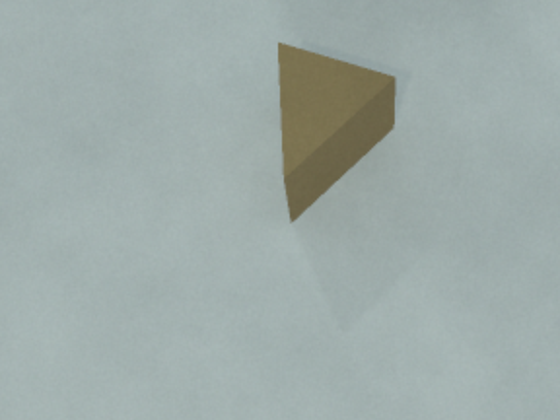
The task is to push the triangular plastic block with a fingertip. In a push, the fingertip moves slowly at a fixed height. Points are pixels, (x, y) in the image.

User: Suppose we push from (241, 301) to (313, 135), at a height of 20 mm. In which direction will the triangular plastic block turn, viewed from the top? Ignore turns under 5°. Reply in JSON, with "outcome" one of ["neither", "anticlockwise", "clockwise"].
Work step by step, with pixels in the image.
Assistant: In the image, it goes mostly up.
The center of mass is at (321, 123). Projected to the push's height, it's at (321, 117).
The push's line passes through the center of mass.
Pushing up, through the center of mass, slides it with almost no turn.
Answer: {"outcome": "neither"}
